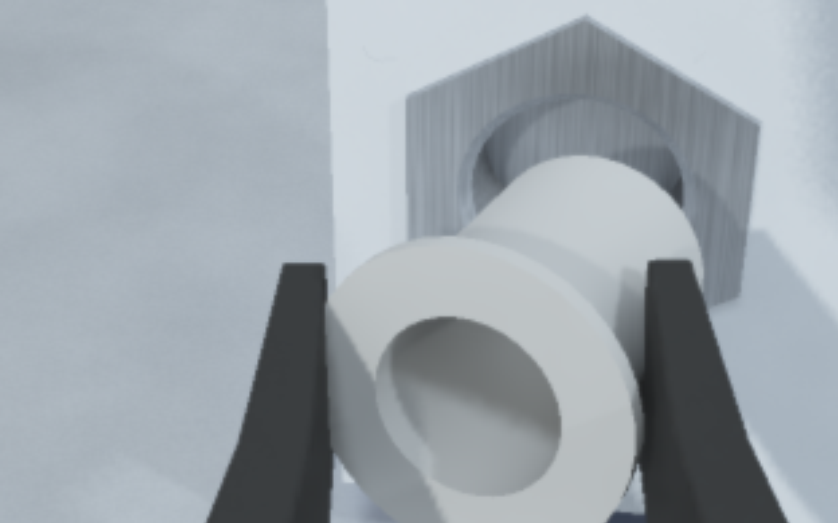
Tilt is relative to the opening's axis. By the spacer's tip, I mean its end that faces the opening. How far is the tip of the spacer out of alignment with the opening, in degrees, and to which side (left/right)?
16 degrees, right

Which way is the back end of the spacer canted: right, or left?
It's canted left.

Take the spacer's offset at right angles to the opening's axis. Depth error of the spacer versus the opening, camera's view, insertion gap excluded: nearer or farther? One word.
nearer

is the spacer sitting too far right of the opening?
yes

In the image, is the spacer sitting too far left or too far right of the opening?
Right

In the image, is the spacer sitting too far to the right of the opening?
Yes

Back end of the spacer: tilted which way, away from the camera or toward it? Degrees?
Toward the camera, 5°
